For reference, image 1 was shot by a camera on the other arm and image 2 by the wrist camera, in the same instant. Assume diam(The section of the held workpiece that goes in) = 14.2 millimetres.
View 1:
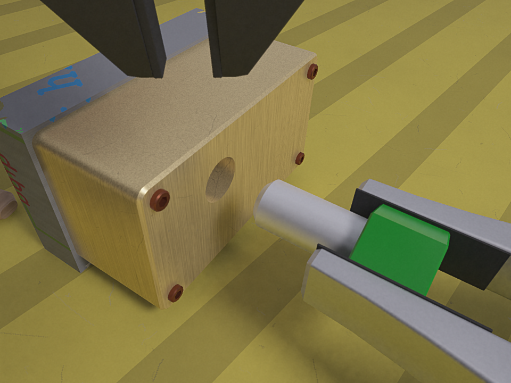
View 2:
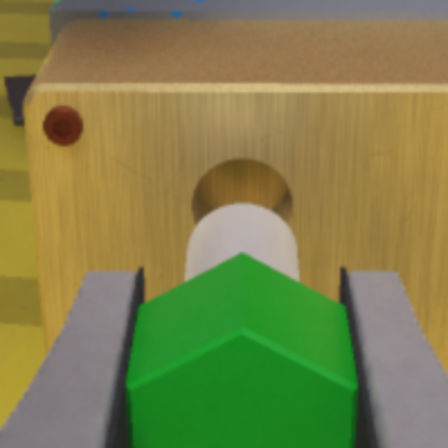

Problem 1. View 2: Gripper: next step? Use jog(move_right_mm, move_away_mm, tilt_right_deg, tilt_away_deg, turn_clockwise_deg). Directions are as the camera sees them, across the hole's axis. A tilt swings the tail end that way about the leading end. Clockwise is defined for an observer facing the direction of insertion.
jog(0.0, 0.0, 0, 0, 0)
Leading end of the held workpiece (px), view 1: (263, 200)
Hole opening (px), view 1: (220, 180)
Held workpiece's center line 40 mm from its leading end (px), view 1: (403, 267)
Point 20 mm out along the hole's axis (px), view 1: (280, 208)
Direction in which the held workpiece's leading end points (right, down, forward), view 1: [-0.84, -0.40, 0.37]
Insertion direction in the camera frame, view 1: [-0.84, -0.40, 0.37]
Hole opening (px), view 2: (242, 206)
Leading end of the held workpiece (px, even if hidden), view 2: (242, 248)
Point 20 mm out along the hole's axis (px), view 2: (242, 266)
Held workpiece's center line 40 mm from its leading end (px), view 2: (241, 410)
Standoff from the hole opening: 14 mm
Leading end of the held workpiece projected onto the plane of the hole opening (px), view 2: (242, 206)
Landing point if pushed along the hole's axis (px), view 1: (220, 180)
